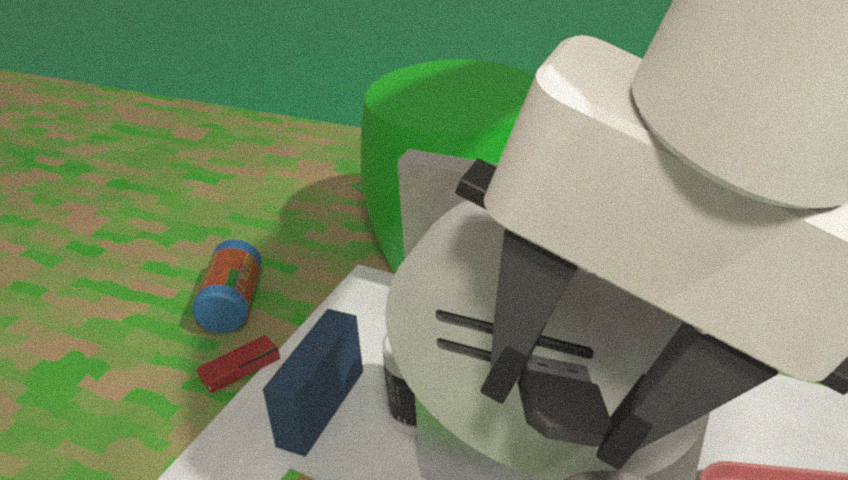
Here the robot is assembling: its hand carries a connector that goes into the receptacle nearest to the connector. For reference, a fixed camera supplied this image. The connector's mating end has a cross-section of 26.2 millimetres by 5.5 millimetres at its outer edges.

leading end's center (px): (552, 364)
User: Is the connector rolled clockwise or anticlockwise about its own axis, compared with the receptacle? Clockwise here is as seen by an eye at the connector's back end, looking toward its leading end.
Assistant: clockwise
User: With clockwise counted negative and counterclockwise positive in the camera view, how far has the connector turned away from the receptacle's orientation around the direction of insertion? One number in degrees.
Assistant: -20°
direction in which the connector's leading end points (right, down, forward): [-0.06, -0.54, 0.84]
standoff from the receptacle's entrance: 0.6 cm
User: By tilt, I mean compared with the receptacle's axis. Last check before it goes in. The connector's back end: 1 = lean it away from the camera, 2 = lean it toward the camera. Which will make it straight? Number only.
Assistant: 1
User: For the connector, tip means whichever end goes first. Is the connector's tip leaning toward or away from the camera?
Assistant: It's leaning away from the camera.
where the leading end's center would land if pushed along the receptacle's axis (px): (557, 354)
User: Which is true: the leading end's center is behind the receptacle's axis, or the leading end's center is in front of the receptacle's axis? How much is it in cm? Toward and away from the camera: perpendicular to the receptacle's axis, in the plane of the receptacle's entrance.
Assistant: 0.4 cm behind
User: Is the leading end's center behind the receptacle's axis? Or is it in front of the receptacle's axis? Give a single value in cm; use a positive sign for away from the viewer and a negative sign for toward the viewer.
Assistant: 0.4
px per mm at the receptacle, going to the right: 2.8
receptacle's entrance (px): (557, 345)
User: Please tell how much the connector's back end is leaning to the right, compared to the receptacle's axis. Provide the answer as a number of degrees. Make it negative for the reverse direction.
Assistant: 26
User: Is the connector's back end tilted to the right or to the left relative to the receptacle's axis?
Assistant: right
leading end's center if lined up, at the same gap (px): (552, 355)
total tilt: 28 deg
